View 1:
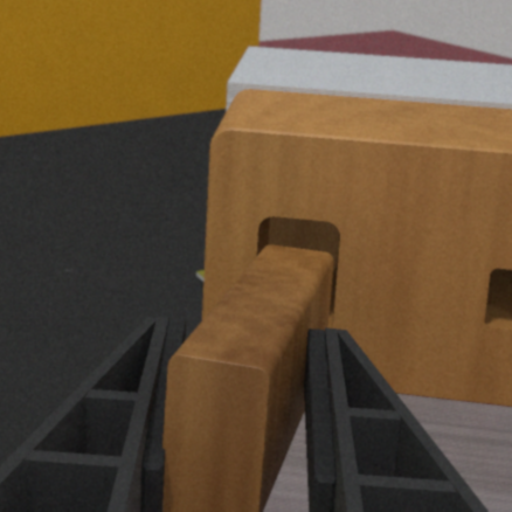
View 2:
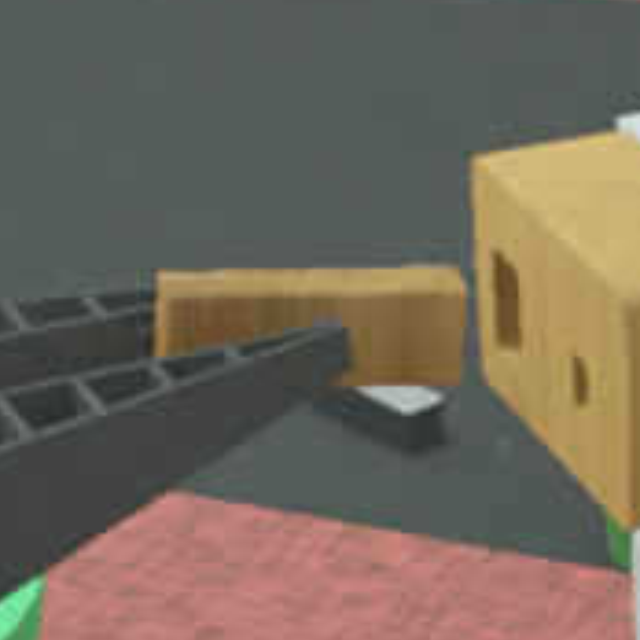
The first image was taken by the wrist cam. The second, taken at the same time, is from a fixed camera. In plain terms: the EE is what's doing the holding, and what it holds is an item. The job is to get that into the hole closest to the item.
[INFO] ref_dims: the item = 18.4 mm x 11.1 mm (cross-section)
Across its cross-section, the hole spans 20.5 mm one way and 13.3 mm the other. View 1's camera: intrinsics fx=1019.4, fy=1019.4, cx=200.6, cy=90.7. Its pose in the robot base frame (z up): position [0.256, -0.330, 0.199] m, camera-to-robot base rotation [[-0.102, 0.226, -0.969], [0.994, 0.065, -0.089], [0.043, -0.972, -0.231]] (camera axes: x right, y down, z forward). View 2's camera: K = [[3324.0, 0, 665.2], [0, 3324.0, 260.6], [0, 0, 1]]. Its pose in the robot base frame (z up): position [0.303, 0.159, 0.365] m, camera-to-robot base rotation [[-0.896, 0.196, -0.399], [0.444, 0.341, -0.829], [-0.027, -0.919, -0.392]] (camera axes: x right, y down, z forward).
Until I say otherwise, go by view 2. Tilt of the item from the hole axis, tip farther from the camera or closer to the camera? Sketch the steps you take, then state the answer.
If it were straight, the item would be seen about 73° from end-on
It's seen about 76° from end-on
Its back end leans 76 - 73 = 3° farther from the camera, so its tip points closer to the camera
Answer: Closer

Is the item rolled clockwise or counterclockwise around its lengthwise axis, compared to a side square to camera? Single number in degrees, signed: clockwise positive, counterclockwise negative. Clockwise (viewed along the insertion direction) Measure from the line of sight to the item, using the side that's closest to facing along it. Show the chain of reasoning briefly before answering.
Across its tip, its midline runs from (452, 374) to (460, 275)
Square to the camera, that would run from (457, 378) to (455, 272)
So it's rolled about 23° clockwise
Answer: 23

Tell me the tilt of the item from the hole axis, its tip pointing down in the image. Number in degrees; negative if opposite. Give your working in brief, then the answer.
Tip at (456, 325)
50 mm back along its center line: (166, 332)
If it were straight, that would be at (175, 380)
The difference has a component of 49.0 px up in the image
At about 5.97 px/mm, that's 49.0 / 5.97 = 8.2 mm
Its back end leans asin(8.2 / 50) = 9° that way, so its tip points down in the image
Answer: 9
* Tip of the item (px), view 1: (293, 306)
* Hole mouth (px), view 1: (295, 278)
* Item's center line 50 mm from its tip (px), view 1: (214, 440)
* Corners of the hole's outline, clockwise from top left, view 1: (259, 215), (341, 222), (332, 339), (252, 331)
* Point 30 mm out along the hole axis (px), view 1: (281, 366)
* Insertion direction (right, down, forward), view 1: [0.15, -0.22, 0.96]
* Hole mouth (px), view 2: (507, 311)
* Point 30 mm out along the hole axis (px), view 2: (342, 344)
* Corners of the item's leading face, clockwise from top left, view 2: (452, 264), (467, 287), (459, 387), (445, 362)
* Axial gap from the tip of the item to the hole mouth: 9.6 mm
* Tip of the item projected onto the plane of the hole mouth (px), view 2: (508, 315)
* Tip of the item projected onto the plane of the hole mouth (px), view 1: (297, 281)
